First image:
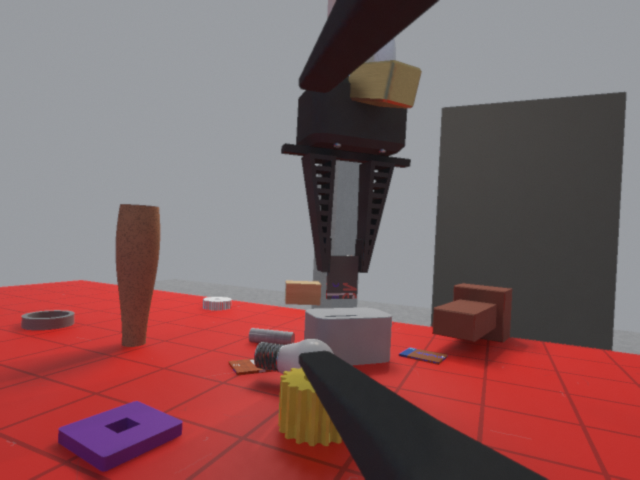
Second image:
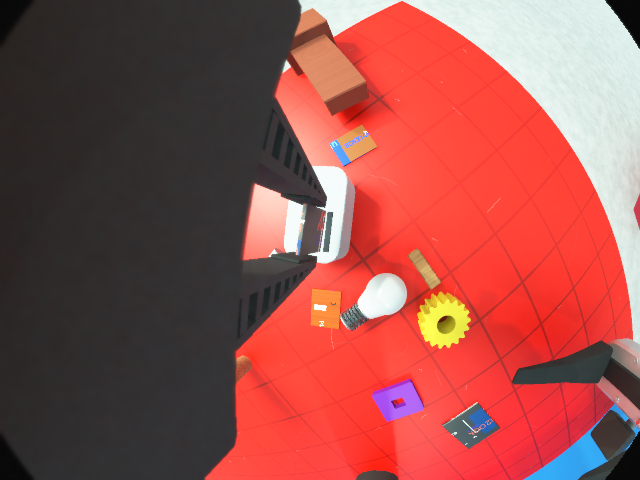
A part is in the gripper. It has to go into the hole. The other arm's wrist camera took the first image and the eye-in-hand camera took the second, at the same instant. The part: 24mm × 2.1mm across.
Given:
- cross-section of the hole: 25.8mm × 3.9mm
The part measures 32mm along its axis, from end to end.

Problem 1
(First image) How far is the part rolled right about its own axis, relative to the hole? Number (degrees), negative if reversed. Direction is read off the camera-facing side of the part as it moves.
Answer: -3

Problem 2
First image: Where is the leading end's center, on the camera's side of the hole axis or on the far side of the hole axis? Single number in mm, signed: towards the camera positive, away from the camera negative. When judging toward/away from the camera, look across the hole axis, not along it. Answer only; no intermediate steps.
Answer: -0.3

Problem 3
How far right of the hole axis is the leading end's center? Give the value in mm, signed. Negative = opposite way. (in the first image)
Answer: -0.2
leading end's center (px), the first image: (341, 298)
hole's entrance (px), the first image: (341, 315)
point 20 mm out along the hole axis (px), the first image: (342, 288)
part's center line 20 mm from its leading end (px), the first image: (342, 271)
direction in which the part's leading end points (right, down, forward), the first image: [-0.04, 1.00, 0.01]
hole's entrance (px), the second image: (328, 231)
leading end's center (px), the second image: (321, 231)
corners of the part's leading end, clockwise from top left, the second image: (323, 210), (326, 211), (320, 251), (316, 251)
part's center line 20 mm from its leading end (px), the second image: (310, 230)
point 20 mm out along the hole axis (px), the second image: (318, 230)
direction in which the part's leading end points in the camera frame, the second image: [0.30, -0.01, 0.96]
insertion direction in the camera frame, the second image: [0.29, 0.00, 0.96]
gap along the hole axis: 12.7 mm
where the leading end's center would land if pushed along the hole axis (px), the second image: (327, 231)
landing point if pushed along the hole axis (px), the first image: (340, 315)
